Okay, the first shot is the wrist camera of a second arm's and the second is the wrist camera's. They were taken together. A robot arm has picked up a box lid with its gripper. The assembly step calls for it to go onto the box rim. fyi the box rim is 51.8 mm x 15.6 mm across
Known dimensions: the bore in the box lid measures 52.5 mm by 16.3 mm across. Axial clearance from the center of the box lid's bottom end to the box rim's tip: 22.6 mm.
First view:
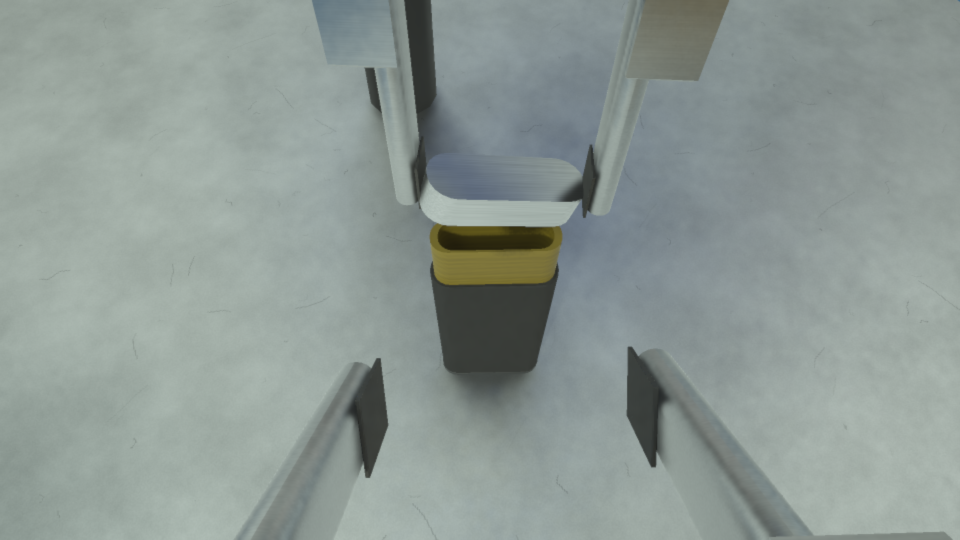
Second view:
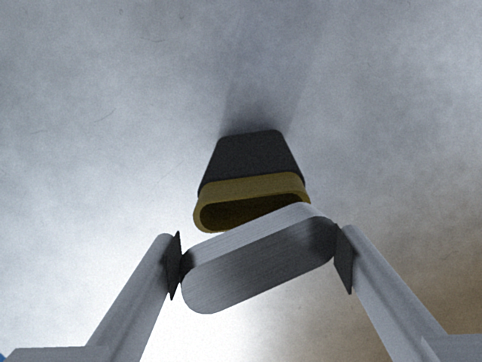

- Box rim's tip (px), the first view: (496, 235)
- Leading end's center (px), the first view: (497, 204)
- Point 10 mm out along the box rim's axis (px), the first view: (496, 219)
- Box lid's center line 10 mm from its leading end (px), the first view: (506, 185)
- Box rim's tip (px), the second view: (251, 212)
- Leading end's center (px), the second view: (252, 245)
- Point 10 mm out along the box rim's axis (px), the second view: (251, 223)
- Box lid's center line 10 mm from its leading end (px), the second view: (260, 259)
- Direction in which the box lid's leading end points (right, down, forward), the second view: [-0.23, -0.27, 0.93]
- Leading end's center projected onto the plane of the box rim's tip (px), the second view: (251, 218)
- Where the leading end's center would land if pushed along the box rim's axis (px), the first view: (495, 240)
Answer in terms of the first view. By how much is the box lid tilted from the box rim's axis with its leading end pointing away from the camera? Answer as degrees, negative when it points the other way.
-3
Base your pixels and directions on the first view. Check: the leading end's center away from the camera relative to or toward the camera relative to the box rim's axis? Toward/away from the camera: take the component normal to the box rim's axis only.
Toward
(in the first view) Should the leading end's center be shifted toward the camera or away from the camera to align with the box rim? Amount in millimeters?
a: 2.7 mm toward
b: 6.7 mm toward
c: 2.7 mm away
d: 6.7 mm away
c
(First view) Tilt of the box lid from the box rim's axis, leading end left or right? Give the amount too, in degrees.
Left, 15°
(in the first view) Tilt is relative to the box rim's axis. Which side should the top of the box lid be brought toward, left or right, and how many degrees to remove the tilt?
Left, 15°
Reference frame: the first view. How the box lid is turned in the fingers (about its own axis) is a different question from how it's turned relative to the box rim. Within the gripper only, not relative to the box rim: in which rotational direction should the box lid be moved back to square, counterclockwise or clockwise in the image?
Clockwise
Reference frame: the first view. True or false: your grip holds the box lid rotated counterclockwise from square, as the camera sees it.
True
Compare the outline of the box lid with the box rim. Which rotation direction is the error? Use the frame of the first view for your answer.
Counterclockwise
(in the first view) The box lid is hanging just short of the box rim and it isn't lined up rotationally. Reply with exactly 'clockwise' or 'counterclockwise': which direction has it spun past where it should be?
counterclockwise
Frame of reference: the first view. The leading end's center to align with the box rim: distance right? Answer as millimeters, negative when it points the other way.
0.0
